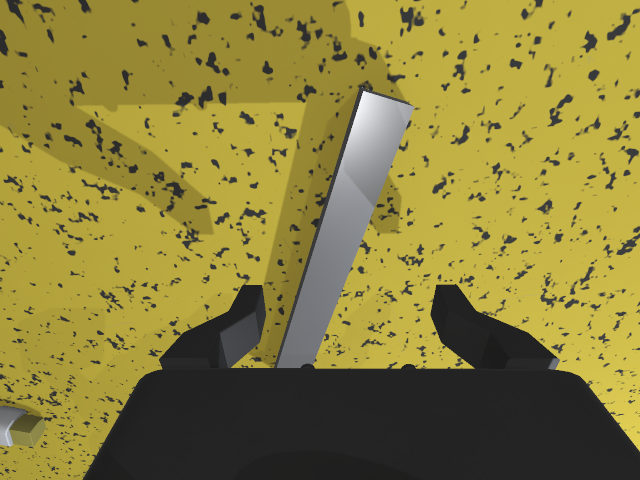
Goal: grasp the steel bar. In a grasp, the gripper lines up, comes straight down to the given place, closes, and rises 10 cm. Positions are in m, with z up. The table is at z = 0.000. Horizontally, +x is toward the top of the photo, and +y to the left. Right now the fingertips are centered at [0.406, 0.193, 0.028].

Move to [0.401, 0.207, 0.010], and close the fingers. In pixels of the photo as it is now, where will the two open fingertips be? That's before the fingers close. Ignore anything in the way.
[244, 287] and [396, 286]

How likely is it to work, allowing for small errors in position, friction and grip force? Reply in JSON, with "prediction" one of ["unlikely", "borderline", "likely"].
{"prediction": "borderline"}
